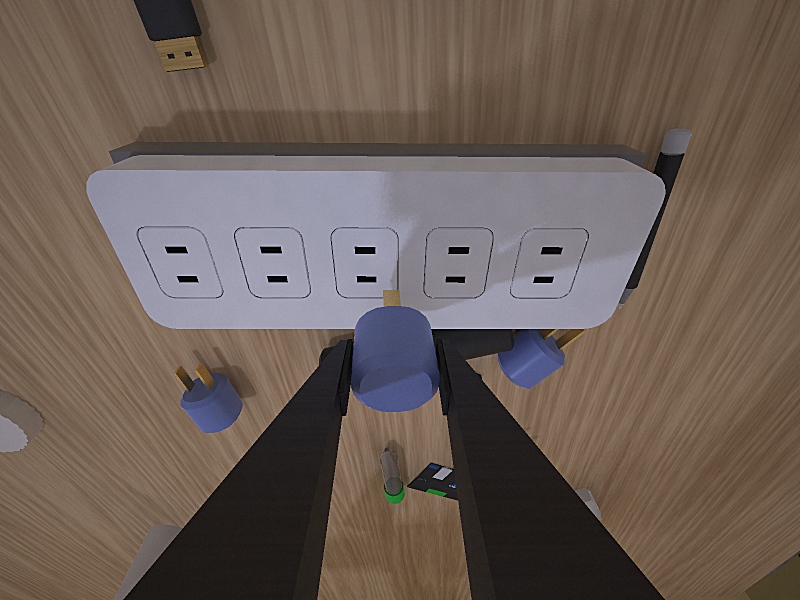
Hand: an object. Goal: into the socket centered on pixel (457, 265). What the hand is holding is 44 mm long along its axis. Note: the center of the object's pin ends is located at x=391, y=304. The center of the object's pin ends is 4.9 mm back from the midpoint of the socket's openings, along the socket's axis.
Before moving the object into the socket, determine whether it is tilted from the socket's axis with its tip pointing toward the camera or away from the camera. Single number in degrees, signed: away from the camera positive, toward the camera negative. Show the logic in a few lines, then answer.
If it were straight, the object would be seen about 35° from end-on
It's seen about 35° from end-on
Its tail end leans 35 - 35 = 0°
Answer: 0

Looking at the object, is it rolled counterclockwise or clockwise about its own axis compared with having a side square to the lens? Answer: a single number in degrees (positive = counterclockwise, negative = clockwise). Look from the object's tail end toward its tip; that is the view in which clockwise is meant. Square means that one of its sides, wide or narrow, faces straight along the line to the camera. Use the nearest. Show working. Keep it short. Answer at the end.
Across its tip, its midline runs from x=383, y=304 to x=399, y=304
Square to the camera, that would run from x=383, y=304 to x=399, y=303
So it's rolled about 2° clockwise
Answer: -2

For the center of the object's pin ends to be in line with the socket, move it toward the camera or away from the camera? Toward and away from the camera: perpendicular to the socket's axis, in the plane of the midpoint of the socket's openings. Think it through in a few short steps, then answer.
Tip at x=391, y=304, socket at x=457, y=265
Gap along the axis ≈ 4.9 mm
Pushed straight in, it lands at x=391, y=297
Its miss has a component of 23.6 px away from the camera
Scale that way ≈ 2.14 px/mm
Offset = 23.6 / 2.14 = 11.0 mm
Answer: toward

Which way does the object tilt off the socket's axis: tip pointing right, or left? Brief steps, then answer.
Tip at x=391, y=304
30 mm back along its center line: x=394, y=357
If it were straight, that would be at x=390, y=357
The difference has a component of 3.5 px right
At about 3.02 px/mm, that's 3.5 / 3.02 = 1.2 mm
Its tail end leans asin(1.2 / 30) = 2° that way, so its tip points left
Answer: left
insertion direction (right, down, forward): [-0.01, -0.58, 0.81]
